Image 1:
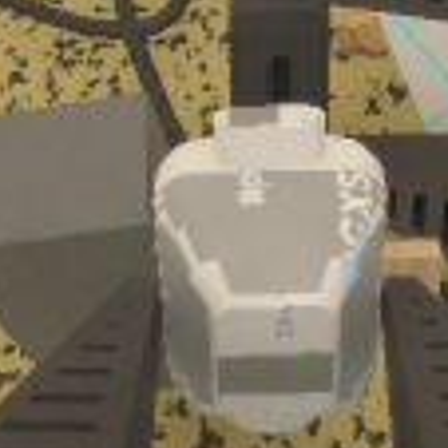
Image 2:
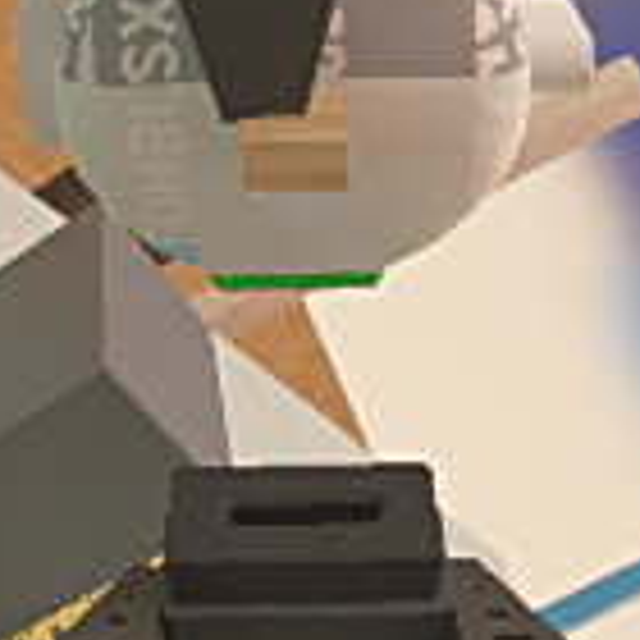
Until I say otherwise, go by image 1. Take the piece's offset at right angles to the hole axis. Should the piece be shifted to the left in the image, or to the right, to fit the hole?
It should be shifted to the right.
